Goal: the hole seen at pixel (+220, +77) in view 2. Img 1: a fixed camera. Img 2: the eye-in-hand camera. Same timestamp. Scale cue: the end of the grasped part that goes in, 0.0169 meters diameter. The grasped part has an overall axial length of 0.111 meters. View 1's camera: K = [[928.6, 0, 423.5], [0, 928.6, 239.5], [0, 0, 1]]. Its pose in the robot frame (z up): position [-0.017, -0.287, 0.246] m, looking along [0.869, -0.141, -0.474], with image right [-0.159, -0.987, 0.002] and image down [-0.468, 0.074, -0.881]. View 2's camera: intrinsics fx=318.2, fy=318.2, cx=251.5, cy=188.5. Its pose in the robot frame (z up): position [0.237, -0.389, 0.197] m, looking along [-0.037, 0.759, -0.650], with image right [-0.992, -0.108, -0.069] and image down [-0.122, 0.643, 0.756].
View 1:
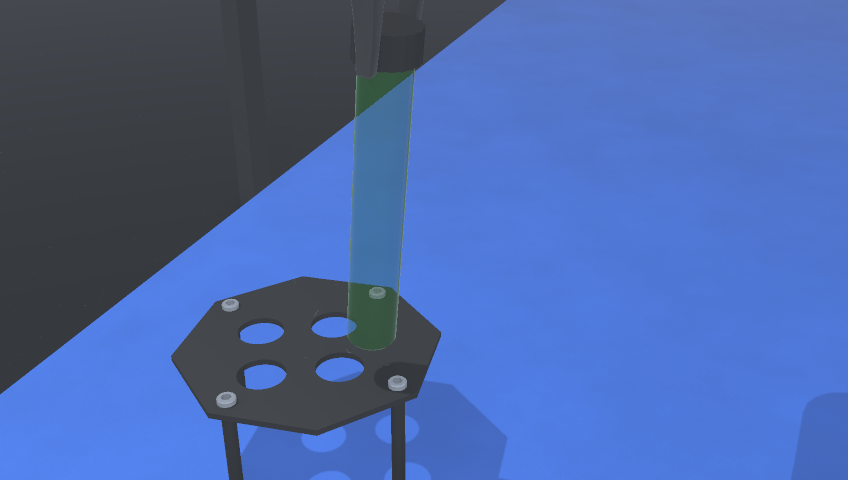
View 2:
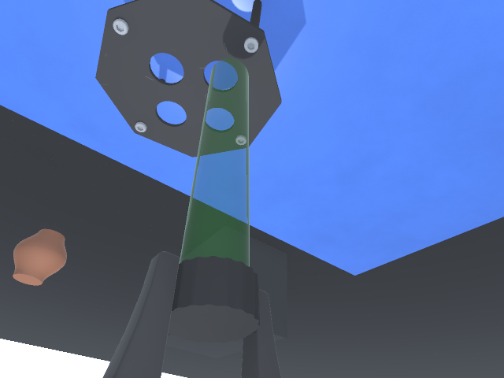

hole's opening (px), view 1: (339, 366)
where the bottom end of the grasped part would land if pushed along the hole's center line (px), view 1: (372, 374)
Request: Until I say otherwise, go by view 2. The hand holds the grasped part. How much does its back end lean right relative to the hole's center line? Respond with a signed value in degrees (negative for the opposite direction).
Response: 4
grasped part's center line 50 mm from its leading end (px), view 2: (224, 144)
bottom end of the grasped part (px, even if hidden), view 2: (229, 75)
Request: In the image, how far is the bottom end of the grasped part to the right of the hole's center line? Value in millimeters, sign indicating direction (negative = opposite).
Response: 4.1
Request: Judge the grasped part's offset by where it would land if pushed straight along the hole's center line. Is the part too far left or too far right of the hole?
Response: right
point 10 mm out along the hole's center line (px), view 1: (338, 343)
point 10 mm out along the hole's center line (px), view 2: (217, 87)
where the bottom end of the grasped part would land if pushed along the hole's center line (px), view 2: (233, 58)
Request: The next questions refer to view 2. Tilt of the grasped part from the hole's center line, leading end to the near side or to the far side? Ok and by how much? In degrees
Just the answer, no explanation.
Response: far side, 4 degrees
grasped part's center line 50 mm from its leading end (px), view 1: (378, 210)
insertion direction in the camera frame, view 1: [0.00, 0.88, 0.47]
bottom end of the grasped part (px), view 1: (371, 336)
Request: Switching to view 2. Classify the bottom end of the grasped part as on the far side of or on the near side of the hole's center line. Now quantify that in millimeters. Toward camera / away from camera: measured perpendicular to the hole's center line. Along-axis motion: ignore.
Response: near side, 11.8 mm
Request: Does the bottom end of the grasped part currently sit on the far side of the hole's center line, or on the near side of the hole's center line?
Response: near side
